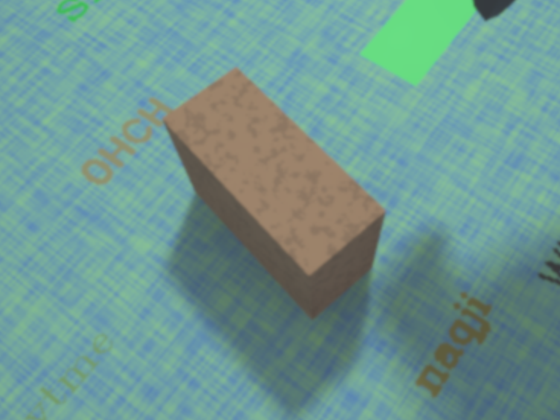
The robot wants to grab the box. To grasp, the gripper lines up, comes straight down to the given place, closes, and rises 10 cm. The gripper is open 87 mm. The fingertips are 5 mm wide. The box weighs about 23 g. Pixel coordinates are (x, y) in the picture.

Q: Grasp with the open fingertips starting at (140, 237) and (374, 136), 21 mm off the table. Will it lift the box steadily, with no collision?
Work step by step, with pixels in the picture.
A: Way in: clear.
The fingers overlap it by 27 mm from their tips.
Width at the pads: 32 mm
Once gripped, the pads press on it about 5° from head-on.
Weight: about 23 g
Center of mass: (276, 199), 9 mm horizontally from the middle of where it's gripped
The pads can hold that.
Answer: Yes
